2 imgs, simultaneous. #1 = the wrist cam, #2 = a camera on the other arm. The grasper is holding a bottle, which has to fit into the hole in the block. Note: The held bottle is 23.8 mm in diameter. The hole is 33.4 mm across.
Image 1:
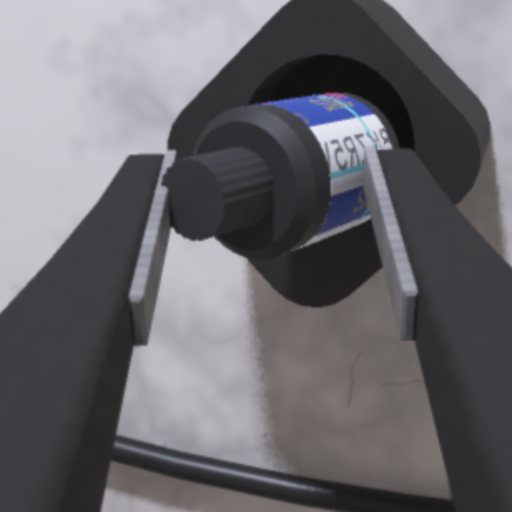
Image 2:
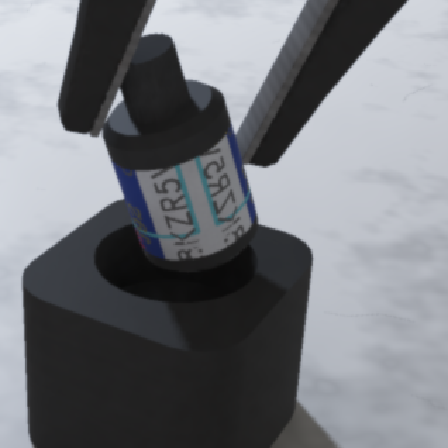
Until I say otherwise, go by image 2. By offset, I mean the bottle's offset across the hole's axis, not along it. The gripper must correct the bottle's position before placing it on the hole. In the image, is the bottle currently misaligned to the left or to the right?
To the right

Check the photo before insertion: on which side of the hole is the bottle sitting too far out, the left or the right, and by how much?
The right, 5.3 mm

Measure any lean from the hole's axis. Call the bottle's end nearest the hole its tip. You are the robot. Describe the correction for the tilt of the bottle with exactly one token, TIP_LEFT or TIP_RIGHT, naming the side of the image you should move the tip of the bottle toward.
TIP_LEFT

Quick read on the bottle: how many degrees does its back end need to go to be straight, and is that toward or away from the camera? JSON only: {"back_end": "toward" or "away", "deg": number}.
{"back_end": "away", "deg": 6}
